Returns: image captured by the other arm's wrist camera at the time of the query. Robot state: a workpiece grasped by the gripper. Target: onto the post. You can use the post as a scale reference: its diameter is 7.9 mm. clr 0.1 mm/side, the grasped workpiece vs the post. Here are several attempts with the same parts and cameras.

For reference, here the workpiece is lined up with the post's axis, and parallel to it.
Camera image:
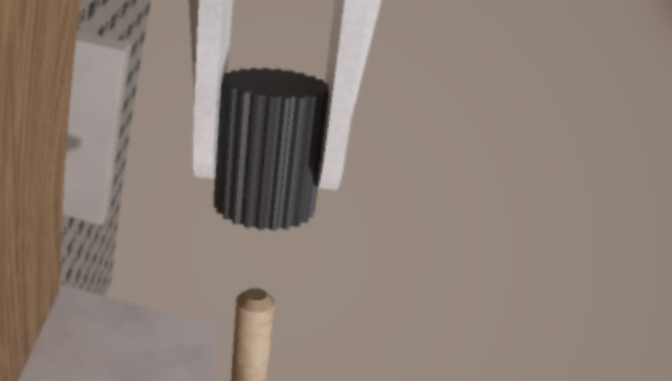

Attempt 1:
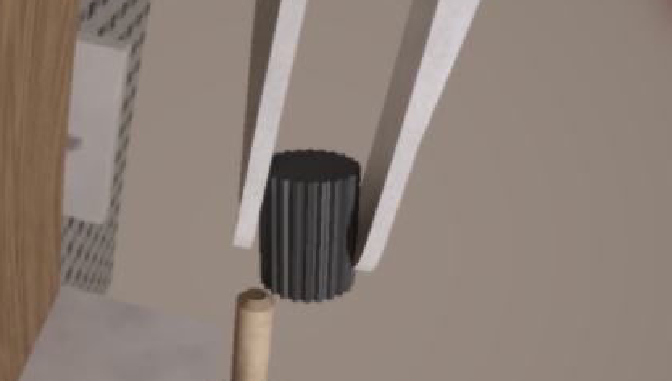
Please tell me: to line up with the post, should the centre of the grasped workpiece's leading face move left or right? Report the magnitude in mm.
left, 9.9 mm
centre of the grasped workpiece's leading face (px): [307, 277]
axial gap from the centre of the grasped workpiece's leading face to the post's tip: 4.1 mm

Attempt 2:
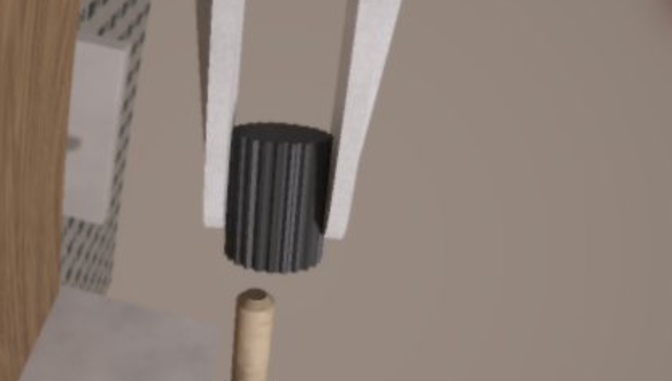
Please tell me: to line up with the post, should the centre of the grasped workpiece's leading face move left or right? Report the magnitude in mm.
left, 2.6 mm
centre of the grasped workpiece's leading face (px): [272, 253]
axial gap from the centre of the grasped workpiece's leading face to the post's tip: 9.7 mm

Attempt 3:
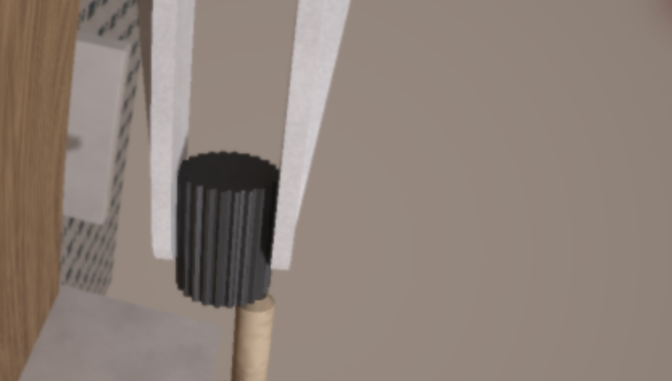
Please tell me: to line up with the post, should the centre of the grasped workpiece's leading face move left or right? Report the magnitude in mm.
right, 6.8 mm
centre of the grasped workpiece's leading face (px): [222, 280]
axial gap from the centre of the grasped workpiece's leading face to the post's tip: 2.6 mm

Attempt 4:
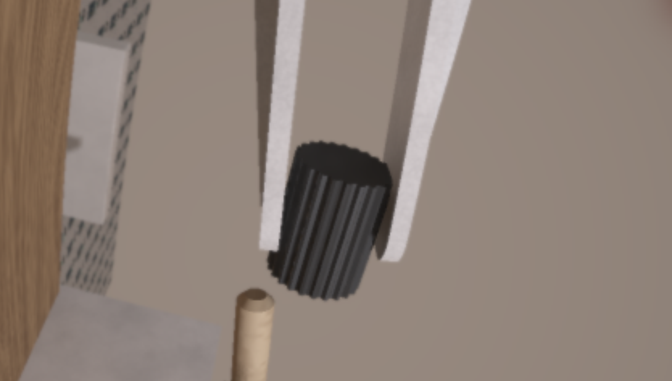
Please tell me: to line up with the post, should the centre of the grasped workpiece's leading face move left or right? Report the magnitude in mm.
left, 10.8 mm
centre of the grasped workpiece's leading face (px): [313, 271]
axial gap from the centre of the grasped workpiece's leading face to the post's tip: 6.3 mm
